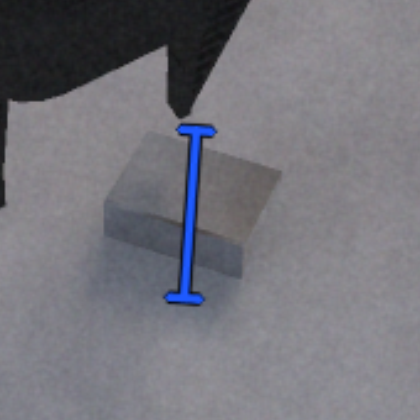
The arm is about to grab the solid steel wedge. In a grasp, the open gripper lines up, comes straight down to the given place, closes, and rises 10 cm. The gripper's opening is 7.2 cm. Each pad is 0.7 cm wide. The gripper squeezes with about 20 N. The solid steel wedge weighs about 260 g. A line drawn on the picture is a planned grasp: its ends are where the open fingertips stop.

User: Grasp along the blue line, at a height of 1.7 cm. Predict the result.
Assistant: It slips out of the fingers as they lift.
